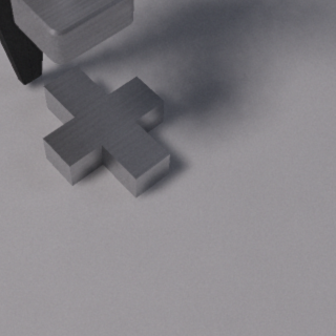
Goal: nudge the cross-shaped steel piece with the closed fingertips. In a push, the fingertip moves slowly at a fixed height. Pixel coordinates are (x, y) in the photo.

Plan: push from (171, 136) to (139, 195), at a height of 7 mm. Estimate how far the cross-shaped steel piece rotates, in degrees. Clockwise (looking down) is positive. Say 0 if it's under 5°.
32
